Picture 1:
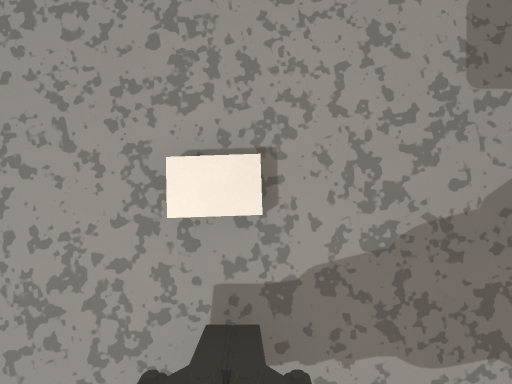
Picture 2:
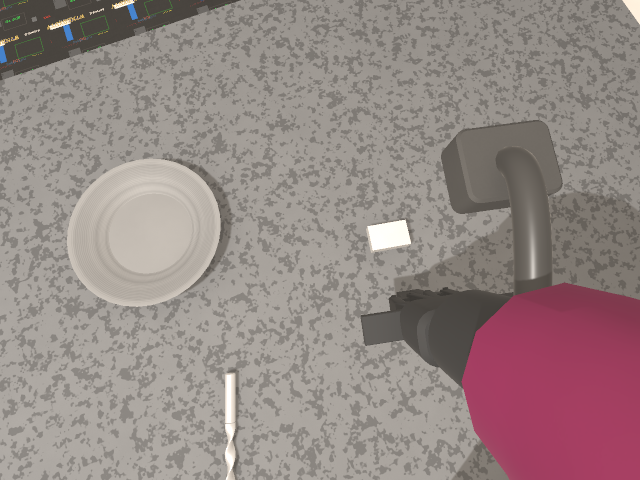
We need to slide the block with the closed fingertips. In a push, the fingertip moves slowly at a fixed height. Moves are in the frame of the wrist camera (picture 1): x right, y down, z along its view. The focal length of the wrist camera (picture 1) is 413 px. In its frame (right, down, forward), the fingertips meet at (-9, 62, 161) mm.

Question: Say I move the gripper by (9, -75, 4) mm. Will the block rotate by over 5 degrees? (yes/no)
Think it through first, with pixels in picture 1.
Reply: The push goes from (232, 350) to (256, 159).
In picture 1, it goes mostly up.
The center of mass is at (215, 186).
The push's line passes right of the center of mass.
Pushing up, right of the center of mass, turns it counterclockwise.
Answer: yes
